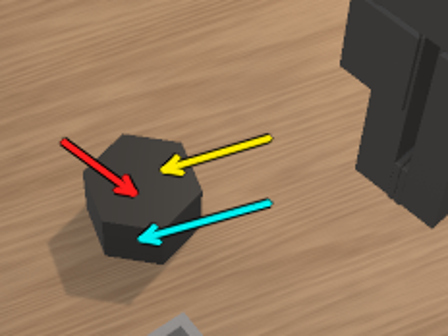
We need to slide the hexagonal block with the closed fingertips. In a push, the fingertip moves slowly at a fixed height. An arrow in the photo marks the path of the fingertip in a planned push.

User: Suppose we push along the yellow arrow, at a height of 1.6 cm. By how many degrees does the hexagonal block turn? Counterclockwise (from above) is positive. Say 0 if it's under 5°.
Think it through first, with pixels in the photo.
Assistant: The push goes from (268, 138) to (164, 169).
In the photo, it goes mostly left.
The center of mass is at (143, 199).
The push's line passes above the center of mass.
Pushing left, above the center of mass, turns it counterclockwise.
Answer: 21
